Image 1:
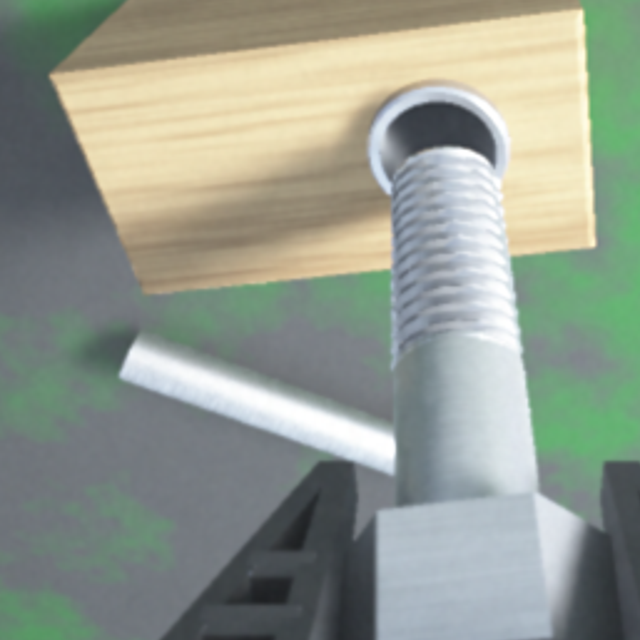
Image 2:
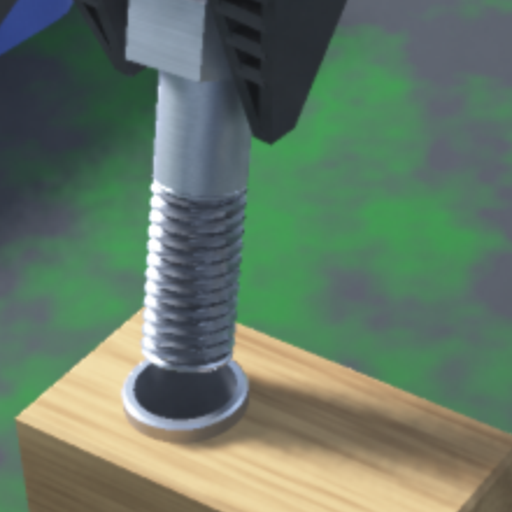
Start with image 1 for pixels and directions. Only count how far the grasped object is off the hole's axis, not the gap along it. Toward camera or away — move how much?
1.5 mm toward the camera.
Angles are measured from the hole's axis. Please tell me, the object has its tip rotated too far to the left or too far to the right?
Too far to the left.
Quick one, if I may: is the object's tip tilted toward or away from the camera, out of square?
Toward
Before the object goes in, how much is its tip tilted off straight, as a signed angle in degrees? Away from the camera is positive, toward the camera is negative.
-15°
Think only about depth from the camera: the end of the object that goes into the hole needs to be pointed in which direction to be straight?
Away from the camera
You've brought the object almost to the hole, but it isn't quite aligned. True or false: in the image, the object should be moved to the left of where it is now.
True
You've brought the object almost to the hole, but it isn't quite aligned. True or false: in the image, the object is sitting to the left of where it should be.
False
